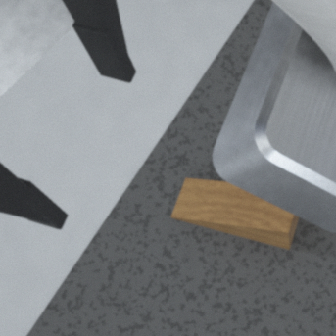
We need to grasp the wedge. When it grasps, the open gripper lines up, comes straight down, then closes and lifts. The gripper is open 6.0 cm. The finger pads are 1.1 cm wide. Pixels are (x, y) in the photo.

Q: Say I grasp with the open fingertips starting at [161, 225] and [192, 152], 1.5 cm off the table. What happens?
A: The fingers miss it, and close on air.
